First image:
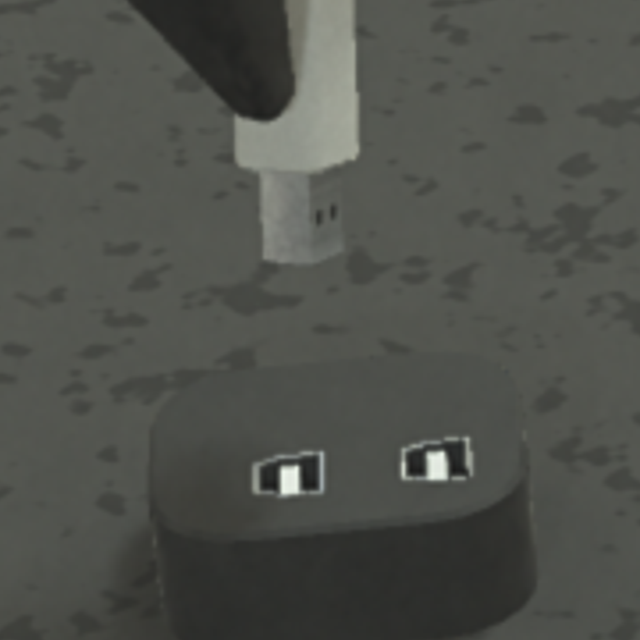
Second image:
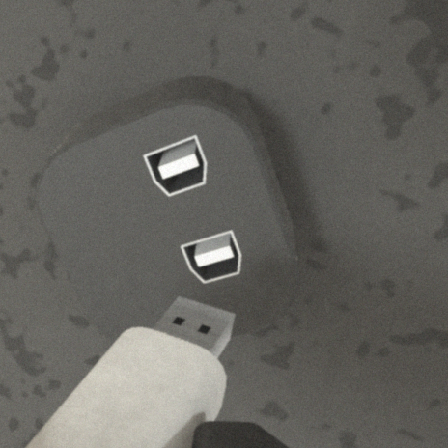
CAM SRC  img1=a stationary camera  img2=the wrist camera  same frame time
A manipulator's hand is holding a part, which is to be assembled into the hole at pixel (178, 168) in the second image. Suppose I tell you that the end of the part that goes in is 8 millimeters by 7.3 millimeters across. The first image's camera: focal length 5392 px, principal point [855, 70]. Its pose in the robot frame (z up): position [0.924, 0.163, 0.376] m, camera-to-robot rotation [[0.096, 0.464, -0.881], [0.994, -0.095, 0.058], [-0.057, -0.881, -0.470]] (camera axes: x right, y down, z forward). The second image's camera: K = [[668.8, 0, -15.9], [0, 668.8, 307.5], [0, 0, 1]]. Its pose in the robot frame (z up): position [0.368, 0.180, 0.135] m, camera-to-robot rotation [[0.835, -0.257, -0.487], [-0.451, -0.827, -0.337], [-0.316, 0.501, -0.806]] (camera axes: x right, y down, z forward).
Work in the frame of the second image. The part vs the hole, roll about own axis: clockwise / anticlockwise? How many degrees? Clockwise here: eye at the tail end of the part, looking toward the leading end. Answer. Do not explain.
clockwise, 28°
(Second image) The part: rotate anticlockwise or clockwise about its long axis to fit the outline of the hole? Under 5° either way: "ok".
anticlockwise
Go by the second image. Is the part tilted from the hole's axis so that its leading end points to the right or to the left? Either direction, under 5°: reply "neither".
right
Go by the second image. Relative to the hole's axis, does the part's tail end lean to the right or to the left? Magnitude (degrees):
left, 17°
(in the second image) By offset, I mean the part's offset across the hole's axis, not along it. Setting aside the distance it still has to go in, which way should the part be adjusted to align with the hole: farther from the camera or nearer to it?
Nearer
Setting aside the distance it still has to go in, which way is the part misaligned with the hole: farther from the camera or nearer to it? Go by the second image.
Farther
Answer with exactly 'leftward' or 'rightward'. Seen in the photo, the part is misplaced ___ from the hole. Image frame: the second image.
rightward
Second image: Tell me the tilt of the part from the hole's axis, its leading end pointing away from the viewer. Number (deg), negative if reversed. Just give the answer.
-5
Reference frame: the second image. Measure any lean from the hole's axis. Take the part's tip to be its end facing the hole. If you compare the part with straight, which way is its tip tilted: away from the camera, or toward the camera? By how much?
Toward the camera, 5 degrees
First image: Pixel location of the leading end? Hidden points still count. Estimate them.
[301, 258]
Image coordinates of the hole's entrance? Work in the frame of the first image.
[436, 460]
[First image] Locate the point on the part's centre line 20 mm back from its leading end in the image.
[295, 97]
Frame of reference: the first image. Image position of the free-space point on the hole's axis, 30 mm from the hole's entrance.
[413, 253]
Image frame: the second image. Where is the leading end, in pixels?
[203, 325]
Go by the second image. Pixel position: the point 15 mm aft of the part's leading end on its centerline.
[159, 385]
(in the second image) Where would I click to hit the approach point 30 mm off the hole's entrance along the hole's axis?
[160, 240]
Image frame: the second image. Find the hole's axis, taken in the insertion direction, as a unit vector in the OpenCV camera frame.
[0.32, -0.50, 0.81]
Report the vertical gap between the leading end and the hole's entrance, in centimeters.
3.17 cm
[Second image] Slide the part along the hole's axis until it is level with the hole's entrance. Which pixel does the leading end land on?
[212, 233]
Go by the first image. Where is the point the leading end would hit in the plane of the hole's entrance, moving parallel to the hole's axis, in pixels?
[327, 477]
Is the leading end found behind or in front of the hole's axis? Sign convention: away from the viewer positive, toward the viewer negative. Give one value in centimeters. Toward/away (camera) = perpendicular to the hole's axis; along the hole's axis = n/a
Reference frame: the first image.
-0.08
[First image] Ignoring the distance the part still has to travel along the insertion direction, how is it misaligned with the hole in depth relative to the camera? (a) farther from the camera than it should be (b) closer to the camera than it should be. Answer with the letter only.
b
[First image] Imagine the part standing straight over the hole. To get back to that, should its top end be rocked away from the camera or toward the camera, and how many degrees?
Toward the camera, 17 degrees.
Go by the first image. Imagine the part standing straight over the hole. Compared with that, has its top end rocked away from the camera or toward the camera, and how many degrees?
Away from the camera, 17 degrees.
